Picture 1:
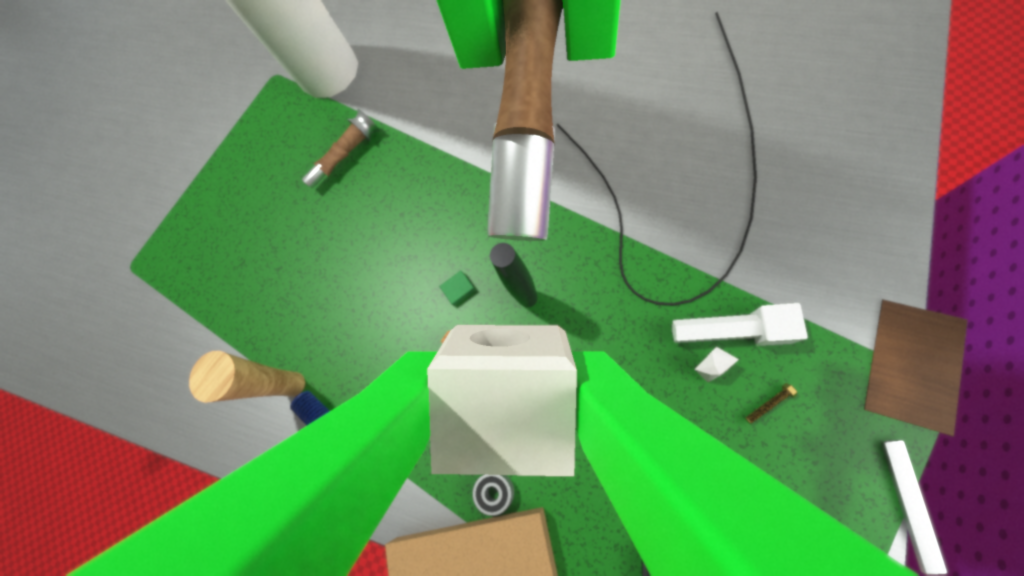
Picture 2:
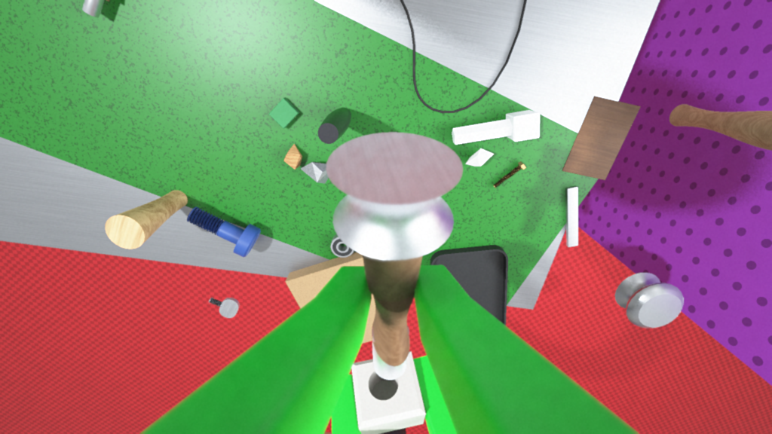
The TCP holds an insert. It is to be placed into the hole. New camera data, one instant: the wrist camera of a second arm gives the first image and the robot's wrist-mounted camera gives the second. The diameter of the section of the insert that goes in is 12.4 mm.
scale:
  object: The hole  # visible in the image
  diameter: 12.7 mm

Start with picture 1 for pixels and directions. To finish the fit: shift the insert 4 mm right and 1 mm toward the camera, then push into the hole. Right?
Not yet. That move goes the wrong way. Swing the insert's back end 4° left and 9° toward the camera, pivoting on its tip. Move the insert 4 mm left and 1 mm toward the camera. Then guide it straight in.
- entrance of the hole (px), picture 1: [500, 337]
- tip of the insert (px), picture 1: [516, 238]
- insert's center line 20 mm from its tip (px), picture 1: [523, 139]
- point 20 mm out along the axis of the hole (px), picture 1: [499, 241]
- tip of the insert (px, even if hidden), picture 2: [389, 363]
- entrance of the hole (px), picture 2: [383, 383]
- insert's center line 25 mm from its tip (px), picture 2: [390, 326]
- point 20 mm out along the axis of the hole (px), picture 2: [381, 368]
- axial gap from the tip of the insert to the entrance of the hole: 21 mm
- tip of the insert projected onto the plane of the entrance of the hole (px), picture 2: [391, 379]
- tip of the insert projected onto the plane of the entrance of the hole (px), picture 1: [516, 335]
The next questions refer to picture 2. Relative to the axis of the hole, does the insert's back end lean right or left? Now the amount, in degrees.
2° right
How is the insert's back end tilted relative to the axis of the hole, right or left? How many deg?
2° right
